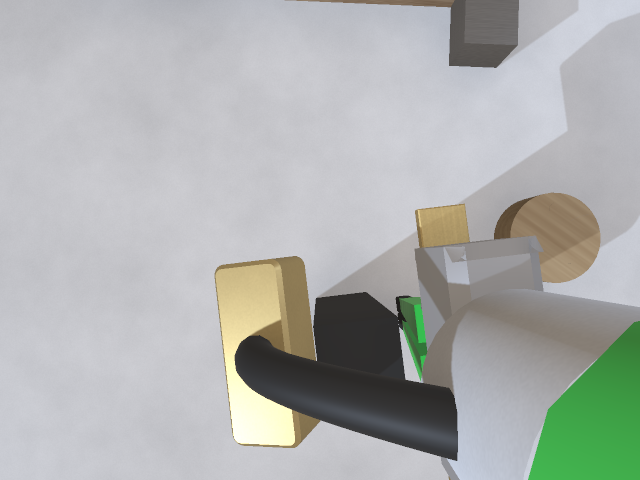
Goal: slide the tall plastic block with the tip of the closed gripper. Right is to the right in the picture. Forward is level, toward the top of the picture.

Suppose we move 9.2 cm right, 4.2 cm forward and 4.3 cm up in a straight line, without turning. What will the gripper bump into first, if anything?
Nothing
